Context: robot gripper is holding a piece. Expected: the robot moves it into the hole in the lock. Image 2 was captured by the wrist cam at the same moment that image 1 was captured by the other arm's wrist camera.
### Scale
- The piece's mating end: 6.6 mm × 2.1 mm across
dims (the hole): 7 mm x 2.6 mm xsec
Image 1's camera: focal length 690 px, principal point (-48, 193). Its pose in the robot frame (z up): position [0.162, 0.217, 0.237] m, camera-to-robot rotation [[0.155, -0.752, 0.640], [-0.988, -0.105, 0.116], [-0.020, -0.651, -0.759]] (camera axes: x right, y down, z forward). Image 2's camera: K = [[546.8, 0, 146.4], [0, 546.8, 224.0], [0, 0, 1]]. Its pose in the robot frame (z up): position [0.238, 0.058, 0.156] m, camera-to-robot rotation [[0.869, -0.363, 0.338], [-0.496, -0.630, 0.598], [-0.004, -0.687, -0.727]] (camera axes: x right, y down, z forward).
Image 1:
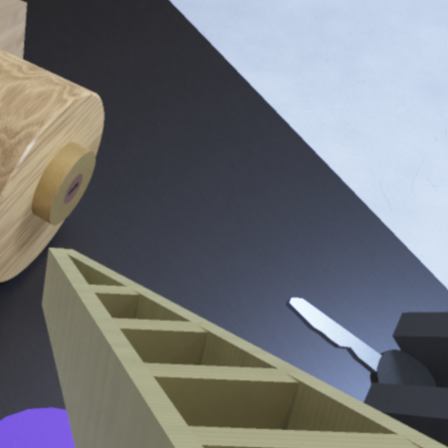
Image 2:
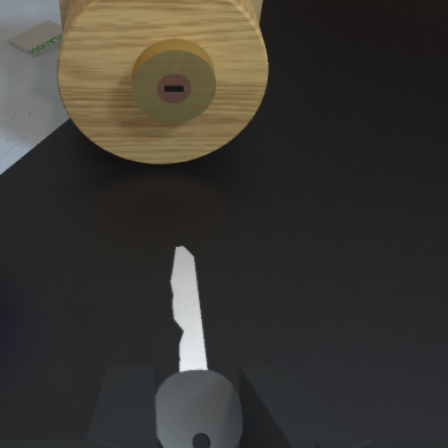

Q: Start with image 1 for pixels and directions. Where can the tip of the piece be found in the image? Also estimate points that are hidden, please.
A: (288, 301)
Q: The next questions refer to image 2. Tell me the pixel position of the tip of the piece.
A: (179, 248)
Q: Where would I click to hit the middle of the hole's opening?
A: (174, 88)
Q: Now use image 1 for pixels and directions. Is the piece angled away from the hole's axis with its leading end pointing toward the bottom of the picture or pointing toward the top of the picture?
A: up
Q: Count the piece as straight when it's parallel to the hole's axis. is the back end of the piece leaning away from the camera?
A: yes
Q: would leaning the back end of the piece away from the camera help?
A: no
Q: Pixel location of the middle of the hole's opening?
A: (73, 188)
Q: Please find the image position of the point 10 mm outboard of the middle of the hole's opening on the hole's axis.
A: (96, 201)
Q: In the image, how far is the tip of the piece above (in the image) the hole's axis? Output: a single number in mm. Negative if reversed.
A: 1.0
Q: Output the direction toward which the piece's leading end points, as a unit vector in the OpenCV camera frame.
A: [-0.79, -0.60, 0.13]
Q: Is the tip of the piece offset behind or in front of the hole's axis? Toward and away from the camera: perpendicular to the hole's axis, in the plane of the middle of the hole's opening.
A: in front
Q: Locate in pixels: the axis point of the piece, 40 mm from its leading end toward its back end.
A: (400, 382)
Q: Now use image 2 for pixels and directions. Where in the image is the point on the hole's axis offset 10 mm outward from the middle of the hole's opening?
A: (175, 104)
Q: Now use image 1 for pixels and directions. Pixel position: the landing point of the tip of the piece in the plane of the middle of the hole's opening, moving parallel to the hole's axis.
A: (72, 185)
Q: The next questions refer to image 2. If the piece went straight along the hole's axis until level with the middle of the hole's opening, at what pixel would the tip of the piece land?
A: (170, 80)
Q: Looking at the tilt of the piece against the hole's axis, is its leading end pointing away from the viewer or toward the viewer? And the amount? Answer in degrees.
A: toward, 18 degrees
